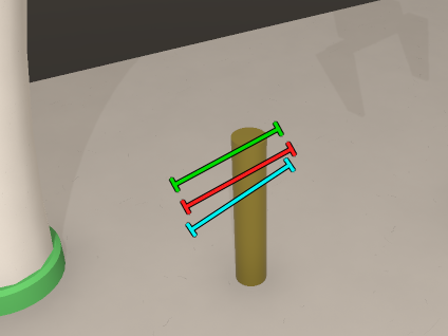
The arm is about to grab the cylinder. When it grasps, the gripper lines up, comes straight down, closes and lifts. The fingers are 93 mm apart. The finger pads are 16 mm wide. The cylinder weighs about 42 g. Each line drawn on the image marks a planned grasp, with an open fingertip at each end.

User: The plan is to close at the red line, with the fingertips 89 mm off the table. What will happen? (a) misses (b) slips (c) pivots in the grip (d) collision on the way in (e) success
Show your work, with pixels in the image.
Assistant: Open fingertips: (185, 207) and (291, 148)
Way in: clear.
The fingers overlap it by 29 mm from their tips.
Width at the pads: 23 mm
Once gripped, the pads press on it head-on.
Weight: about 42 g
Center of mass: (250, 211), 3 mm horizontally from the middle of where it's gripped
The pads can hold that.
Answer: e
